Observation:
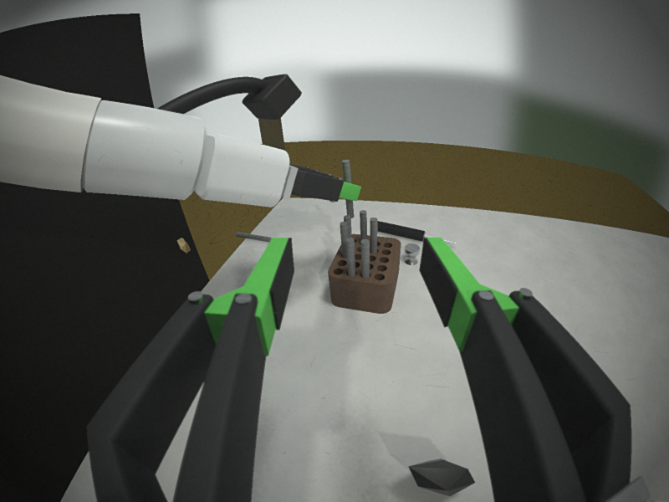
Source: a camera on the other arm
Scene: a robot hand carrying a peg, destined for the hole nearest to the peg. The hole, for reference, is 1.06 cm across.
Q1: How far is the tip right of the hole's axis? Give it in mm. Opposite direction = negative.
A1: 0

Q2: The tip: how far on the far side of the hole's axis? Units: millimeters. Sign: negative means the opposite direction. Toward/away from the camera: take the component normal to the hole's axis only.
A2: 0

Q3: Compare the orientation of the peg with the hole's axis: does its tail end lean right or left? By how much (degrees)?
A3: left, 1.5°

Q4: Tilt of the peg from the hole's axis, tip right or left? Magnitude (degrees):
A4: right, 1.5°

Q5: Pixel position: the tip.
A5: (350,216)

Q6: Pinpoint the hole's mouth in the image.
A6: (352,241)

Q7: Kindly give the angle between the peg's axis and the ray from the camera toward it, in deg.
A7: 59.7°

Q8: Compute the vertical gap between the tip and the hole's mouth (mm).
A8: 33 mm
